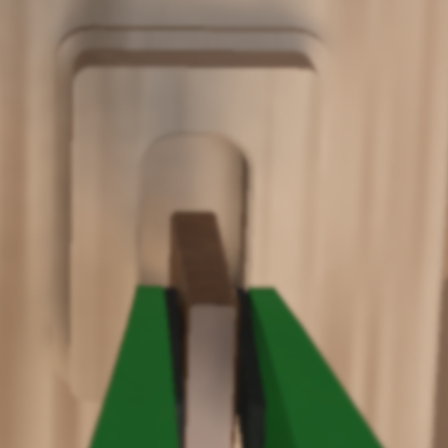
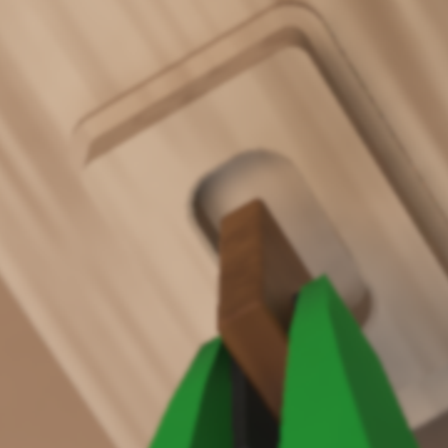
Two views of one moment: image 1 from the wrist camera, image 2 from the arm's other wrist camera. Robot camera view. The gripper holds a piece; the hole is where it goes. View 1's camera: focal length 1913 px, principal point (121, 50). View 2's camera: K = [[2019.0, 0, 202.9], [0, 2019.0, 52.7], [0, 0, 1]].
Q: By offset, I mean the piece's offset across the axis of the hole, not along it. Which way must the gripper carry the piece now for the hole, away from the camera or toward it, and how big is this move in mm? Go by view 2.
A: Away from the camera, 1.9 mm.
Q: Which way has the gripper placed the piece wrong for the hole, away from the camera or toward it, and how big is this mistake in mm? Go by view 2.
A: Toward the camera, 1.9 mm.
